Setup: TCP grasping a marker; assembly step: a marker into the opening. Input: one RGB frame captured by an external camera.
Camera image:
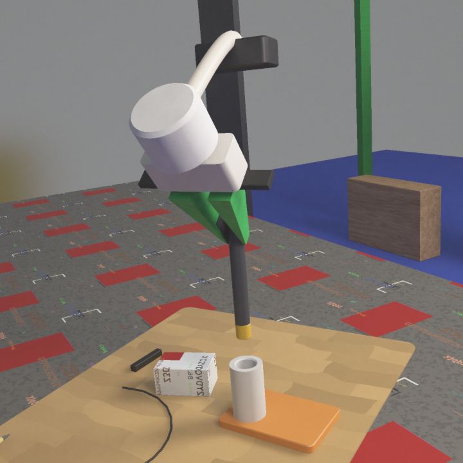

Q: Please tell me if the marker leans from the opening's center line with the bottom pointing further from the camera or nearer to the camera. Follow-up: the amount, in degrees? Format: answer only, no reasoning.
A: 0°
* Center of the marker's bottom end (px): (243, 337)
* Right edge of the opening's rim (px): (256, 362)
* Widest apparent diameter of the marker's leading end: 13 px
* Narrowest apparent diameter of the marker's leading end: 6 px
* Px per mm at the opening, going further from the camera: 0.5
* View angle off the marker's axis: 65°
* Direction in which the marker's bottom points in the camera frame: [0.07, 0.96, 0.26]
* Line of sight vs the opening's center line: 62°
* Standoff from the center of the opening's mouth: 26.7 mm
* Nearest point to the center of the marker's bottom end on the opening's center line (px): (243, 337)
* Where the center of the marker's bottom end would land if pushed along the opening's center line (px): (245, 363)
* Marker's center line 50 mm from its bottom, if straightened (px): (239, 286)
